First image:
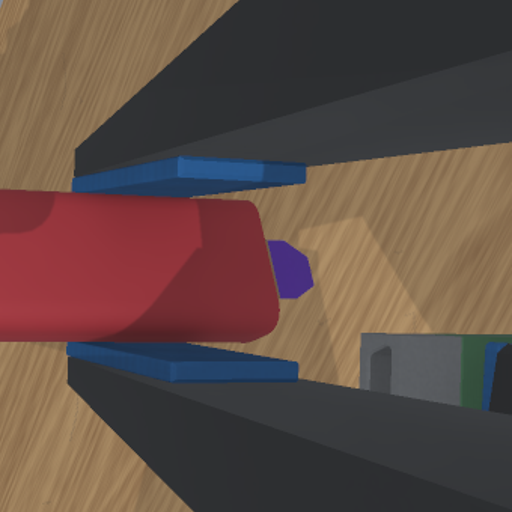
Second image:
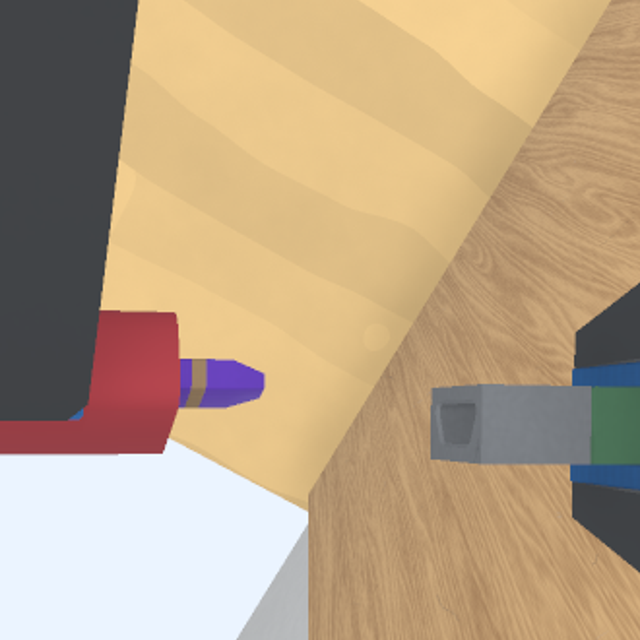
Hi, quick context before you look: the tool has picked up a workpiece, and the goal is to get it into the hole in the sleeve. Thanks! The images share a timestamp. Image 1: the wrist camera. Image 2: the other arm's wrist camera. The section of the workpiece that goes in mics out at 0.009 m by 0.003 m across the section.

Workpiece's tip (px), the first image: [307, 272]
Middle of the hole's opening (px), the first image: [378, 378]
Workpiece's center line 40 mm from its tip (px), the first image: [56, 266]
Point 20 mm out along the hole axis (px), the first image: [267, 378]
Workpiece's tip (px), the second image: [261, 387]
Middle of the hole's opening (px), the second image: [454, 423]
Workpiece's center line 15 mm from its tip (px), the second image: [126, 385]
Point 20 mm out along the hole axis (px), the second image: [261, 421]
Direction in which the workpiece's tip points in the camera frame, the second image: [0.97, 0.00, 0.24]
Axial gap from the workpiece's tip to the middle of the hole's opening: 16.7 mm
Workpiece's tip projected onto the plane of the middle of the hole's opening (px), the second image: [403, 390]
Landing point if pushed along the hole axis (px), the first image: [401, 275]
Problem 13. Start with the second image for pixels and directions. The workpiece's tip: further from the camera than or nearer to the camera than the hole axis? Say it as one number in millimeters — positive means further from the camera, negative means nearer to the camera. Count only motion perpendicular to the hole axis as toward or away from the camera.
16.2
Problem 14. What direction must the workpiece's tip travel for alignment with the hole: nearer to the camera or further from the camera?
Nearer
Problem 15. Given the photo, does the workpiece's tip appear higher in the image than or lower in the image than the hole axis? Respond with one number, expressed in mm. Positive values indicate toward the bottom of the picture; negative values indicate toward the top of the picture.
-3.6
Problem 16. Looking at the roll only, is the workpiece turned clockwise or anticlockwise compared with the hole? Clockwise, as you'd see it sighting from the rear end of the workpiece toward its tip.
Anticlockwise
